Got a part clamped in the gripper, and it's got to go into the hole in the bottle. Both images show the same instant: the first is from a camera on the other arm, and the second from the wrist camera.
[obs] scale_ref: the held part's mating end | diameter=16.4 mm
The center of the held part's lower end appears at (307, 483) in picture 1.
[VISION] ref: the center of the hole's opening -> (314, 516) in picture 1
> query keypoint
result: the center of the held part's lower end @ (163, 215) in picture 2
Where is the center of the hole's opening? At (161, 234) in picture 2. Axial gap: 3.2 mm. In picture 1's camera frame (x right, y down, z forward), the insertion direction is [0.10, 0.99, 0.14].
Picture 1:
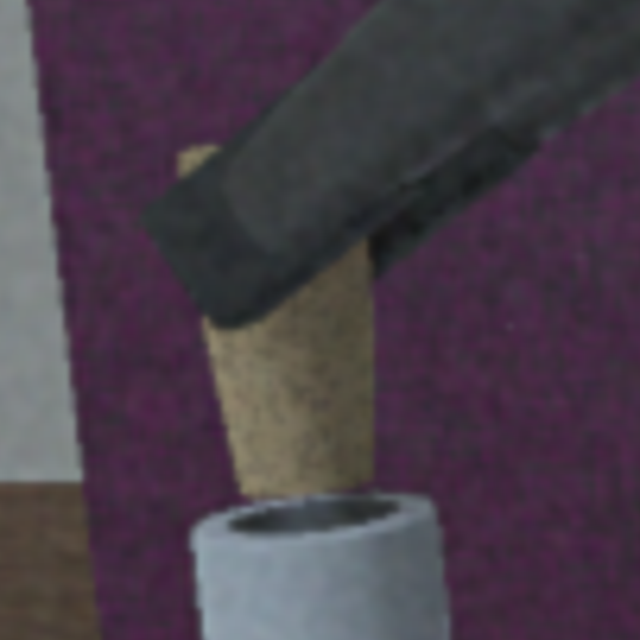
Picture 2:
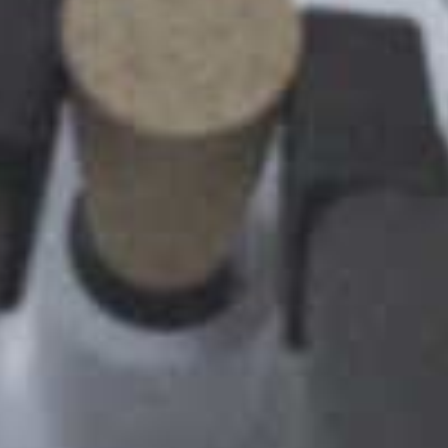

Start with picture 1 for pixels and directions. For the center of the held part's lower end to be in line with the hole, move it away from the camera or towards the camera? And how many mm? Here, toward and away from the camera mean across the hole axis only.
0 mm
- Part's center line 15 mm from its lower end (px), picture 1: (290, 331)
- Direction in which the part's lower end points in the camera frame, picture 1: [0.11, 0.98, 0.14]
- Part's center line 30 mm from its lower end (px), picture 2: (179, 45)
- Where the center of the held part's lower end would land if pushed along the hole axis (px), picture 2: (162, 230)
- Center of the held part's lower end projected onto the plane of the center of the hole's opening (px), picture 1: (310, 516)
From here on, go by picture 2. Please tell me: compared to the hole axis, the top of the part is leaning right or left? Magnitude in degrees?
0°
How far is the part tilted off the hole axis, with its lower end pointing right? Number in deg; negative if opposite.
0
